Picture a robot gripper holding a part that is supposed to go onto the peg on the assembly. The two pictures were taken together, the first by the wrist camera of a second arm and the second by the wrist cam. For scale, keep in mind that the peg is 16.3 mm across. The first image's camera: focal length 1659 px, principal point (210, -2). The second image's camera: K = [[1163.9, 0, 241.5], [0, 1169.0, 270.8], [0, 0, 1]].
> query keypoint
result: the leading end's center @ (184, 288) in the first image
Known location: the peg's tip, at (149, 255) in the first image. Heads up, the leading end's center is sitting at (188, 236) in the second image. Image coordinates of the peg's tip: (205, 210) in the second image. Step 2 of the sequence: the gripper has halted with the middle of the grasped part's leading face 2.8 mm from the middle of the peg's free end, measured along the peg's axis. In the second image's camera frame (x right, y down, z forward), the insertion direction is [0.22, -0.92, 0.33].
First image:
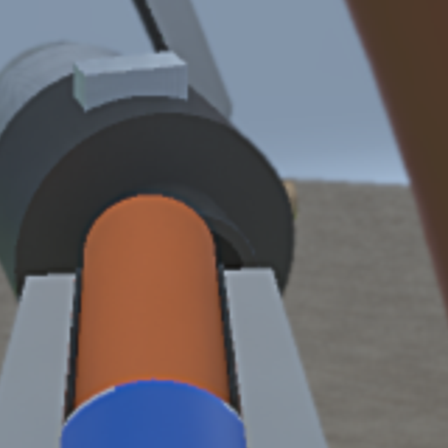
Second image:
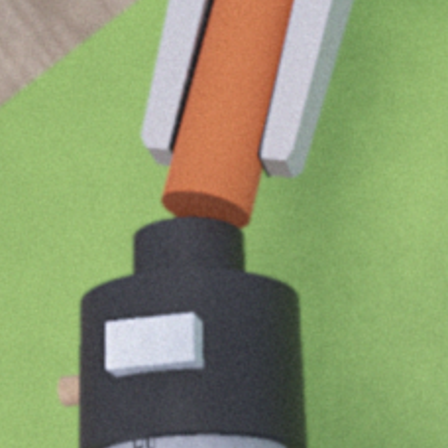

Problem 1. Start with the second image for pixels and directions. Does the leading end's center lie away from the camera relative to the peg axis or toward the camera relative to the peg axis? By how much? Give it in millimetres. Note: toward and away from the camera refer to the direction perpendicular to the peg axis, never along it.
Away, 7.3 mm
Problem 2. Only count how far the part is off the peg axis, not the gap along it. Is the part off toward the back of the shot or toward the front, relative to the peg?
Toward the back
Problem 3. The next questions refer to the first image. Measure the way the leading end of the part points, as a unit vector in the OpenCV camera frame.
[0.29, 0.20, -0.94]
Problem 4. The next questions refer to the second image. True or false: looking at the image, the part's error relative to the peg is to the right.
False
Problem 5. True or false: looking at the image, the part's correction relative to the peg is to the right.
True
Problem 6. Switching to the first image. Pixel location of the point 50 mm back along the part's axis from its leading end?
(97, 170)
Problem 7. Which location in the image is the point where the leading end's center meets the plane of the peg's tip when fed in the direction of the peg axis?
(185, 299)
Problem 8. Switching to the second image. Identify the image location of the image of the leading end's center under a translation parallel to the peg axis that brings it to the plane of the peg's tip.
(192, 222)
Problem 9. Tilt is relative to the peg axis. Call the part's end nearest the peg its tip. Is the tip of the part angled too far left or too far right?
Too far left
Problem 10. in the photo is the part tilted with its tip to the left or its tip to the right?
left
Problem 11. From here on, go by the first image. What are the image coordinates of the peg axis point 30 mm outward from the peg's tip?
(147, 163)
